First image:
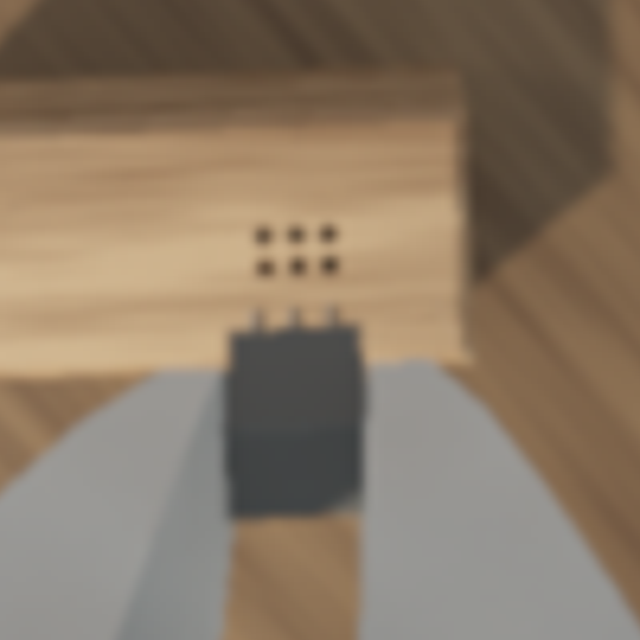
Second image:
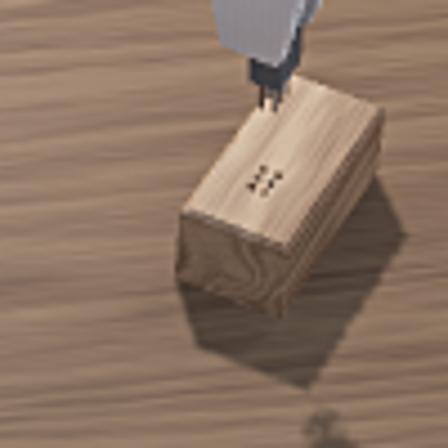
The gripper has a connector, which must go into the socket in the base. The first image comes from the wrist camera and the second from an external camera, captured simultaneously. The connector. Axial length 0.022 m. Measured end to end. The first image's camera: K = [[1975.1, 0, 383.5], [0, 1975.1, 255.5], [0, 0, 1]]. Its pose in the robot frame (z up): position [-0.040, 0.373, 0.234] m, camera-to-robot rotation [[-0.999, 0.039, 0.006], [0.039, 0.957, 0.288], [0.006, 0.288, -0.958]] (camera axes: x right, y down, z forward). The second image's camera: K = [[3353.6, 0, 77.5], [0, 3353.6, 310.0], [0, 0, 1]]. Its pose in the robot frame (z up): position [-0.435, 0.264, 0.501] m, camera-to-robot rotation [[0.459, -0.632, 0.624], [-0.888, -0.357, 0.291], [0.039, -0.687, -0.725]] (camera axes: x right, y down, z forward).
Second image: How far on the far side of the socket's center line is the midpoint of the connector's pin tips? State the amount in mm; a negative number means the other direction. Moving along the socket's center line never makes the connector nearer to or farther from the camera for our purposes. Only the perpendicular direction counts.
-0.7

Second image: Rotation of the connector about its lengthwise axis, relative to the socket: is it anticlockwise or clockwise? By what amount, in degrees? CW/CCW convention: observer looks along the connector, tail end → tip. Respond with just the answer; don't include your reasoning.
0°
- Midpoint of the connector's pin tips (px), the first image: (295, 330)
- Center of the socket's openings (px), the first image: (297, 251)
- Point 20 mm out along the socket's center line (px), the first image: (286, 333)
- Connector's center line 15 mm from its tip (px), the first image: (297, 420)
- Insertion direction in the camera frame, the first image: [-0.01, -0.29, 0.96]
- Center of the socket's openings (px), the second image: (264, 181)
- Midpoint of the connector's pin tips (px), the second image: (274, 100)
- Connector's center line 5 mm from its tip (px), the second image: (274, 79)
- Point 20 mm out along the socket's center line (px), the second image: (273, 99)
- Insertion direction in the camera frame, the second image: [-0.04, 0.69, 0.73]
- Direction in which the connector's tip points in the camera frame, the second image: [0.03, 0.68, 0.73]
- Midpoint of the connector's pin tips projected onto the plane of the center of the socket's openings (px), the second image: (264, 184)
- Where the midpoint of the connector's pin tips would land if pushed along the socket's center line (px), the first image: (305, 246)
